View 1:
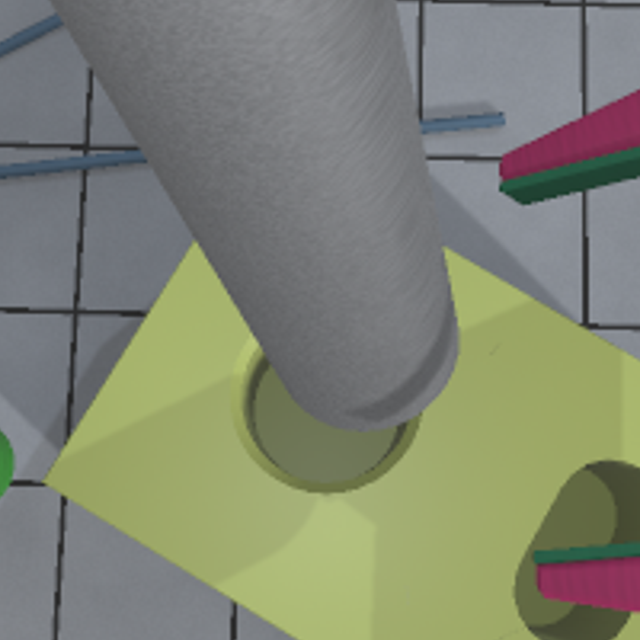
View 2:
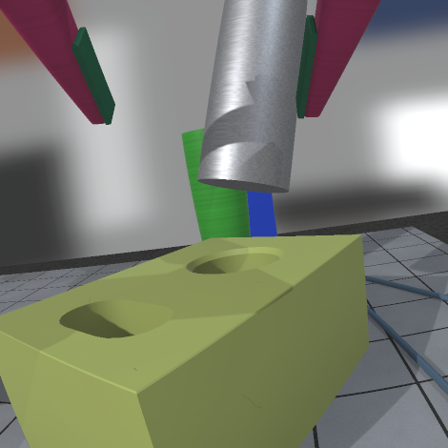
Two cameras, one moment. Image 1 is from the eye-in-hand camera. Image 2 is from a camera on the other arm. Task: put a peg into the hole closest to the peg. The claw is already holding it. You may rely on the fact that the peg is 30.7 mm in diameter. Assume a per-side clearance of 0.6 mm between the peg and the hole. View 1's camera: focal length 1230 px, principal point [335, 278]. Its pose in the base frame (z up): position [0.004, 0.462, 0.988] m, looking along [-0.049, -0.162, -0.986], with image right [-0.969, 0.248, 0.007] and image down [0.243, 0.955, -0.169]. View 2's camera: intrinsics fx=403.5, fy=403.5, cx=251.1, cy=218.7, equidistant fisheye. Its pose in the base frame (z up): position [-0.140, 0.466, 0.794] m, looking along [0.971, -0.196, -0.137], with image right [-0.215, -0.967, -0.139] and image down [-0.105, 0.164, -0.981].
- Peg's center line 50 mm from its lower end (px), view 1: [312, 202]
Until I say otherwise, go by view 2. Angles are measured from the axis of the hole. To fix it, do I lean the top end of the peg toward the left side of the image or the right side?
Left side
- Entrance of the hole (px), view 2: [235, 259]
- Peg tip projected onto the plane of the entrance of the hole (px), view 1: [362, 358]
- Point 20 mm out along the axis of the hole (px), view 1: [326, 386]
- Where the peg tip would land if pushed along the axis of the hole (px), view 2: [253, 261]
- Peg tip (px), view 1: [366, 341]
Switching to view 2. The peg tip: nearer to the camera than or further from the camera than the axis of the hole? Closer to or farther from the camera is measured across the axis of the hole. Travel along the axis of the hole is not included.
Nearer
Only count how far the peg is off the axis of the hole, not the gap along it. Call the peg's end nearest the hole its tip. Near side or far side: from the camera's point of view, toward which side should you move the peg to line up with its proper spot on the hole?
Far side
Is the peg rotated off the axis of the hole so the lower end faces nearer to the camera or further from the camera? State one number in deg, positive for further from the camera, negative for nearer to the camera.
-9
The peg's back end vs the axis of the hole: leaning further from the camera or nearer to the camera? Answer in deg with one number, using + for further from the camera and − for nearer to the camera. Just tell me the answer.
9
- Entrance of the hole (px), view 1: [326, 395]
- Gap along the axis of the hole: 25.8 mm
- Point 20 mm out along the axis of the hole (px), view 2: [227, 204]
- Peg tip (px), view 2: [243, 186]
